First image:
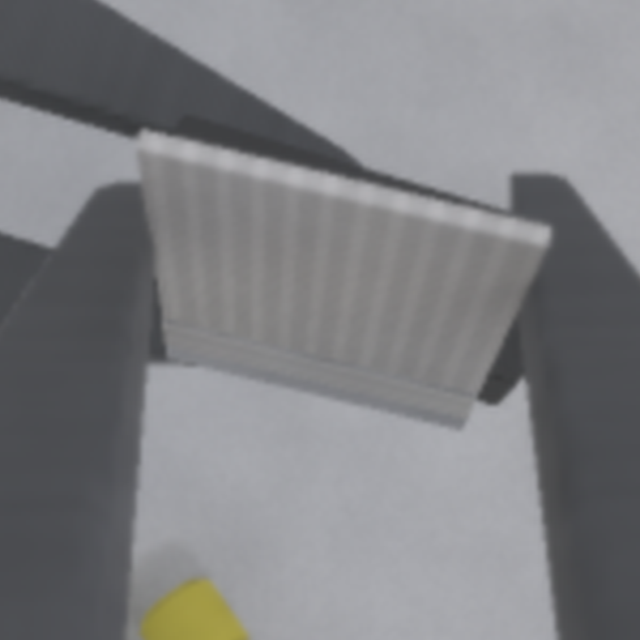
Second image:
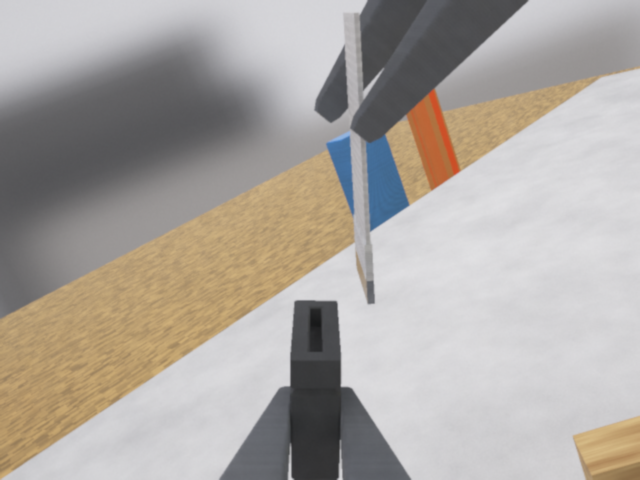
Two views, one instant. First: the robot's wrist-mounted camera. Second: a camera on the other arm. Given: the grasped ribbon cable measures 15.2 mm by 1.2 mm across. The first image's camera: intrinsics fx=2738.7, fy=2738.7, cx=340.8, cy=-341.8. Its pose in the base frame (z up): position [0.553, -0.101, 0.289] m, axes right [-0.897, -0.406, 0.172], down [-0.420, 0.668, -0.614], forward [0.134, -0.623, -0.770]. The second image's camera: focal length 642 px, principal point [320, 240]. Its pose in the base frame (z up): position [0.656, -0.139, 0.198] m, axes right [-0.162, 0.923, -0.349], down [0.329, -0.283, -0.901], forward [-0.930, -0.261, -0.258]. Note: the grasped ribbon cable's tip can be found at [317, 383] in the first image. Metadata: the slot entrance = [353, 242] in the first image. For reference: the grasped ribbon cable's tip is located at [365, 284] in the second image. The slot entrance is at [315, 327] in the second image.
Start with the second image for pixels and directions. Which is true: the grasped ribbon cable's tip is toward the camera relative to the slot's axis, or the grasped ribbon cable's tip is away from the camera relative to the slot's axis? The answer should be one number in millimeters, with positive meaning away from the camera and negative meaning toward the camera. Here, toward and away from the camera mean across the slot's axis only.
0.7

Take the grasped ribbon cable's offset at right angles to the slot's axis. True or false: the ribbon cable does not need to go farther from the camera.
True

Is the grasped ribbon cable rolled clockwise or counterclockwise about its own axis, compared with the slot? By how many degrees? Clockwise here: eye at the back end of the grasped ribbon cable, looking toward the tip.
counterclockwise, 3°

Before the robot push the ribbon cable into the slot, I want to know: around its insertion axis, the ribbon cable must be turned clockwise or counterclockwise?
Clockwise

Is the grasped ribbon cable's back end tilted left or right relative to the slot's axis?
left

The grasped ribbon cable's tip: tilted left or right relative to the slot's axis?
right

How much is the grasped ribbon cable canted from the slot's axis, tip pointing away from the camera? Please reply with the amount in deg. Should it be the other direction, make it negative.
1

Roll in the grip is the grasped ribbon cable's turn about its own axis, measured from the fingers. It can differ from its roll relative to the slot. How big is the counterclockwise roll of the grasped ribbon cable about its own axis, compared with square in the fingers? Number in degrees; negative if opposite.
-14
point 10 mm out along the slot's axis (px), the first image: [356, 216]
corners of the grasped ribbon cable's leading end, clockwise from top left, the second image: [356, 267], [363, 267], [375, 303], [367, 304]
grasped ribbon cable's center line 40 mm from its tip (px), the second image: [351, 35]
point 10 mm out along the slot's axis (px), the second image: [316, 273]
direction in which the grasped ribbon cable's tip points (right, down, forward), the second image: [0.07, 0.94, 0.34]
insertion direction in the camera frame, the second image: [-0.01, 0.94, 0.33]
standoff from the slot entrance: 7.8 mm
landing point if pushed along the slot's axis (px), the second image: [363, 326]
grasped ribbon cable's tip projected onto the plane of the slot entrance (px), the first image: [316, 395]
